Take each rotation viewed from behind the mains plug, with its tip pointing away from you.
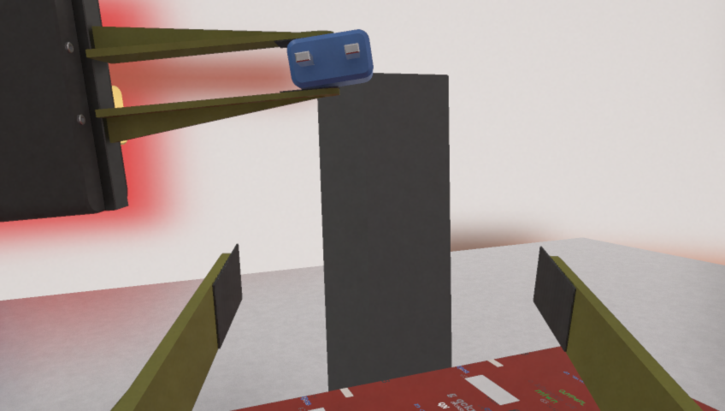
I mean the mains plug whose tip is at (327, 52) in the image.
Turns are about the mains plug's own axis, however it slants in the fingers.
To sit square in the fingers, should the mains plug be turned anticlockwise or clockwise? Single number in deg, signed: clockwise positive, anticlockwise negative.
-4
